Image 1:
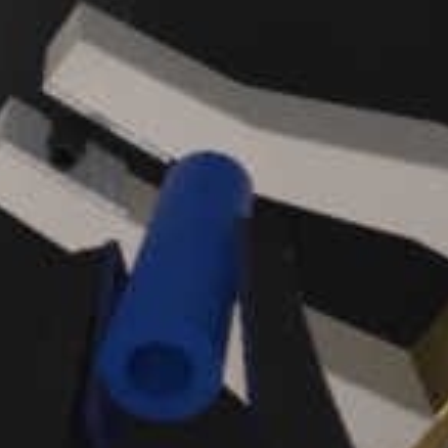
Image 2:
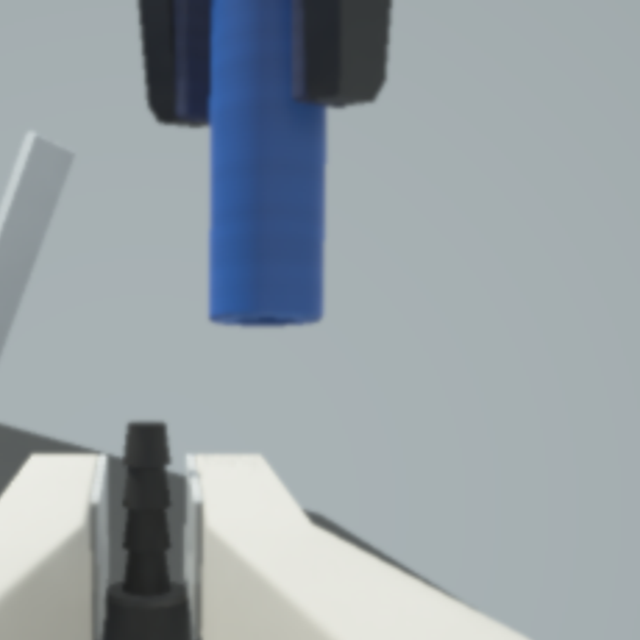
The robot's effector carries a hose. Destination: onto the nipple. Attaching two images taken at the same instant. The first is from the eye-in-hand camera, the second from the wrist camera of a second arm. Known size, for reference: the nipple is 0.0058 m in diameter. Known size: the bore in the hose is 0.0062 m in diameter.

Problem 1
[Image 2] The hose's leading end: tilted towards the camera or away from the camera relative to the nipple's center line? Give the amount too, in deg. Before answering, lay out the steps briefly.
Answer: Leading end at (265, 321)
20 mm back along its center line: (268, 117)
If it were straight, that would be at (270, 111)
The difference has a component of 4.8 px away from the camera
At about 1.91 px/mm, that's 4.8 / 1.91 = 2.5 mm
Its rear end leans asin(2.5 / 20) = 7° that way, so its leading end points towards the camera
=> 7° towards
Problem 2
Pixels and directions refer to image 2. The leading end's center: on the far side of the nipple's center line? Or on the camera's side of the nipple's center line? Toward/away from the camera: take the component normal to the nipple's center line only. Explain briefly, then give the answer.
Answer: Image 2: leading end at (265, 321), nipple at (146, 423)
Image 1: leading end at (208, 190), nipple at (63, 157)
Let g be the gap along the axis, d the offset away from image 2's camera, and s the offset to the right in image 2
s ≈ 12.8 mm
In image 2 it looks 10.2 mm out along the axis: 0.99 g + 0.11 d - 0.01 s = 10.2
In image 1 it looks 18.9 mm across the axis (right is positive): -0.92 d + 0.39 s = 18.9
Solving: g = 12.1 mm, d = -15.1 mm
=> Camera's side
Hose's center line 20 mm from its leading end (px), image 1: (192, 252)
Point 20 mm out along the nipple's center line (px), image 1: (46, 220)
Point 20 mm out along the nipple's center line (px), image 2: (146, 248)
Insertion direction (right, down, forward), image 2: [0.00, 0.98, 0.19]
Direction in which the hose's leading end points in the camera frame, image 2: [-0.01, 1.00, 0.07]
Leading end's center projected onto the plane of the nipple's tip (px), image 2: (262, 440)
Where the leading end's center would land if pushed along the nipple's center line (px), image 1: (207, 153)
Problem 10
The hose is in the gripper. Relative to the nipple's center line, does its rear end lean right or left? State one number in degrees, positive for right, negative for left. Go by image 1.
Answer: -6
